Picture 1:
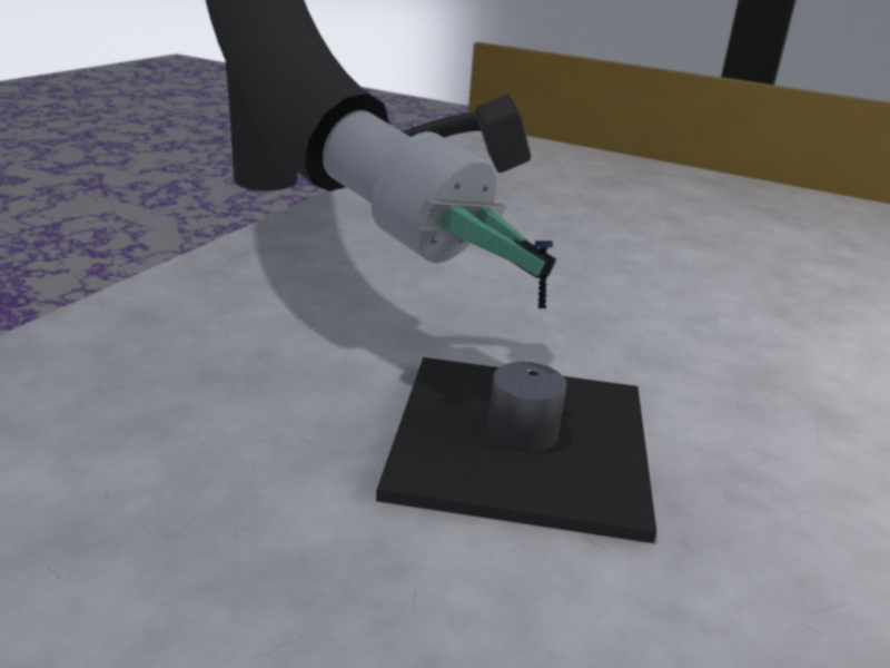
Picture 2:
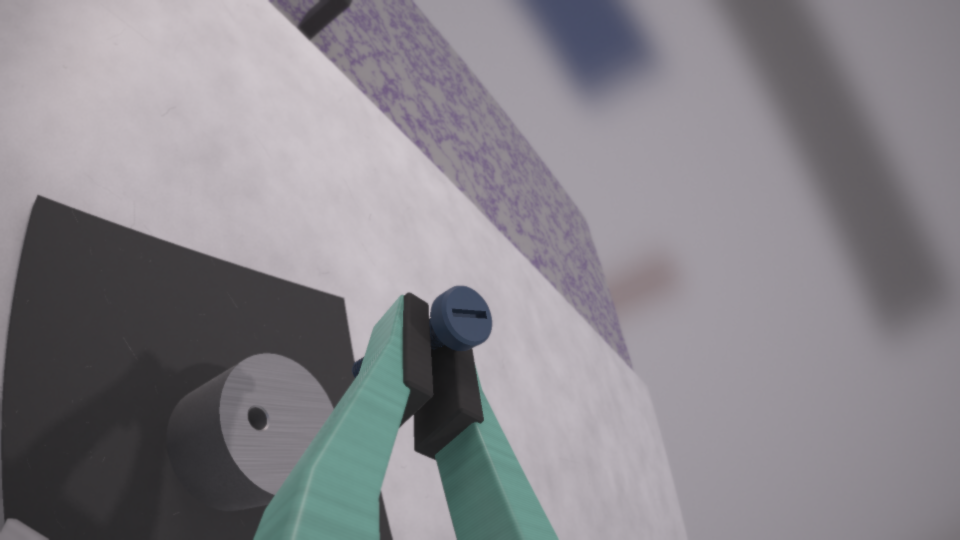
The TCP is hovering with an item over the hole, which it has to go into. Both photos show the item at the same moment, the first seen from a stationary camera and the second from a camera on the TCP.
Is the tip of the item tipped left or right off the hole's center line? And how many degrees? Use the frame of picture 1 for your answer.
Right, 6°

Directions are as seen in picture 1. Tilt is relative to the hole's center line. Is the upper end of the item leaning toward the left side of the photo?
Yes

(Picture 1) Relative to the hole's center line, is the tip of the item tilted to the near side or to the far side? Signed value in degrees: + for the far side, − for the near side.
-19
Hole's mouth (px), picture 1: (533, 372)
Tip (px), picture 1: (541, 308)
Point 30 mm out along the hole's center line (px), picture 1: (538, 332)
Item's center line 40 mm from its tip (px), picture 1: (543, 245)
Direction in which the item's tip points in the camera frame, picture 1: [-0.01, 0.99, 0.13]
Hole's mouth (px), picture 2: (258, 418)
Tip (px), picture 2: (362, 371)
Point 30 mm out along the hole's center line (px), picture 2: (319, 391)
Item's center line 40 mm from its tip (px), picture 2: (459, 319)
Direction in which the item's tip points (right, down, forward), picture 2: [-0.63, 0.40, 0.67]
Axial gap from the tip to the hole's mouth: 47.1 mm
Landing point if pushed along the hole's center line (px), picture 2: (257, 418)
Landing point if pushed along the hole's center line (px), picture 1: (532, 372)

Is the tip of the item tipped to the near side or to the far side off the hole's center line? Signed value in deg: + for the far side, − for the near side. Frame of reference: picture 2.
20

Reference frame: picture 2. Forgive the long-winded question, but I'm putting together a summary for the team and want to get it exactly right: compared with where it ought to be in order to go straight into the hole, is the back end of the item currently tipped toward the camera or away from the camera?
Toward
